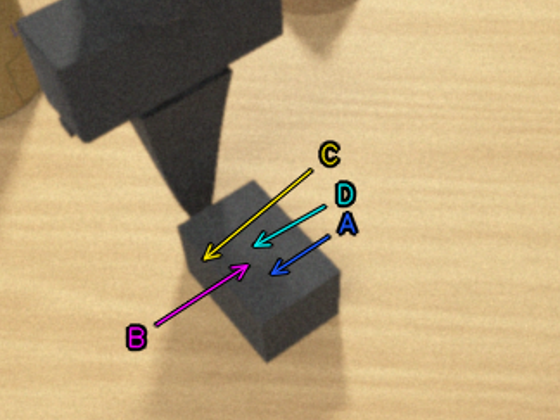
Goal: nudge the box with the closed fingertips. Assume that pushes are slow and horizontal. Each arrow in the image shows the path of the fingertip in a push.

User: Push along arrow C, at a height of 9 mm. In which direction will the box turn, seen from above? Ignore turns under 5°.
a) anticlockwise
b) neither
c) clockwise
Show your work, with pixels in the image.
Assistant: The push goes from [310, 170] to [204, 258].
In the image, it goes mostly left.
The center of mass is at [260, 271]. Projected to the push's height, it's at [261, 283].
The push's line passes above the center of mass.
Pushing left, above the center of mass, turns it counterclockwise.
Answer: a
